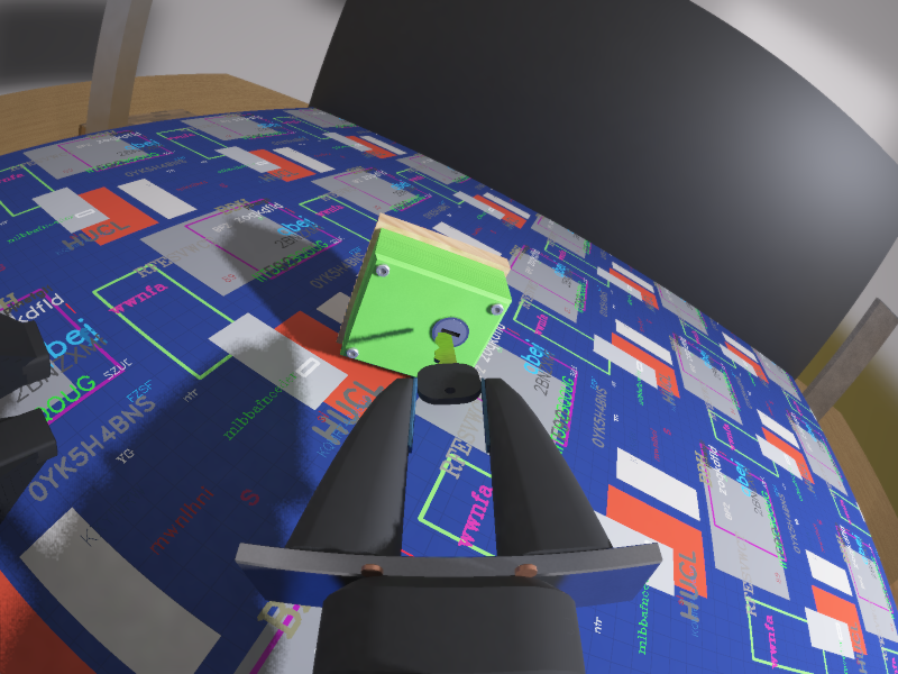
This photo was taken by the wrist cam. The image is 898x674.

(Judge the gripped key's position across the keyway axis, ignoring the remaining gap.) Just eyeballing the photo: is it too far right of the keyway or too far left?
It's too far left.
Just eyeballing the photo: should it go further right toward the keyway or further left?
It should go further right.
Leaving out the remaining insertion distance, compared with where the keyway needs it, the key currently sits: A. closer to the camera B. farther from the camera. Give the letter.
A
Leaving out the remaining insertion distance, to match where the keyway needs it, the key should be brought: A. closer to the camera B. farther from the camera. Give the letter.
B
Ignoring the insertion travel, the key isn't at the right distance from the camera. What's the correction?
Move it farther from the camera.
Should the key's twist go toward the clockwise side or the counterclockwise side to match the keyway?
clockwise
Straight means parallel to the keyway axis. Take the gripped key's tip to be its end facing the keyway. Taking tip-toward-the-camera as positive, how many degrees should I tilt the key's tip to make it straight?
8 degrees
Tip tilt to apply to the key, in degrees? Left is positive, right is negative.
-3°
